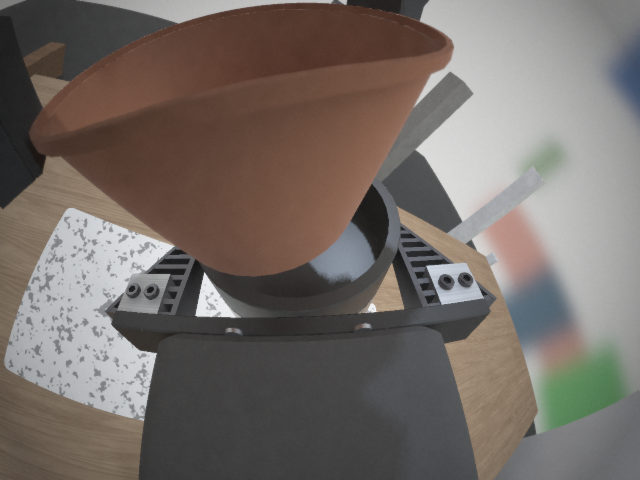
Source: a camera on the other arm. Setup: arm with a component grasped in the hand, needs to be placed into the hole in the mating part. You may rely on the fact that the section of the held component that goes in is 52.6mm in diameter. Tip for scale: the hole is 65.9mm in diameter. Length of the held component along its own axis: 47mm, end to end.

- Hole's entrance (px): (295, 210)
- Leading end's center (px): (262, 193)
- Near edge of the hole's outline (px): (310, 296)
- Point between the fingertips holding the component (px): (237, 59)
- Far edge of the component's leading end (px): (260, 142)
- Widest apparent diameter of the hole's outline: 185 px
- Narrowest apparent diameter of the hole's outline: 141 px
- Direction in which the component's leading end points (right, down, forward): [0.00, 0.56, 0.83]
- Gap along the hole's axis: 16.0 mm
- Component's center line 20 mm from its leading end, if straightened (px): (252, 132)
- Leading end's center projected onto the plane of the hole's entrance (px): (268, 228)
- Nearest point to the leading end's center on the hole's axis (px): (293, 174)
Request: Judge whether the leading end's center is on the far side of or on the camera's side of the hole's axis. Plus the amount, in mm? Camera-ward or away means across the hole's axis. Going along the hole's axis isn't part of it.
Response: 6.6 mm to the camera's side
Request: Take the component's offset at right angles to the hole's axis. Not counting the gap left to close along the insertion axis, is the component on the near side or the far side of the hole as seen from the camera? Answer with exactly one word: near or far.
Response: near
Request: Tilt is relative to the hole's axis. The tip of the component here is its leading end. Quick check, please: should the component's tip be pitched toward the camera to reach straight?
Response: Yes
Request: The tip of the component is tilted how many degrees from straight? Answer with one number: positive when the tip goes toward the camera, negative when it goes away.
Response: -2°
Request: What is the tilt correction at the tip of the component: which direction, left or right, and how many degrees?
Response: Left, 2°
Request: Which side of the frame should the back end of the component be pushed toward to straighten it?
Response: Right
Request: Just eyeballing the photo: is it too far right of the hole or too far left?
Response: It's too far left.
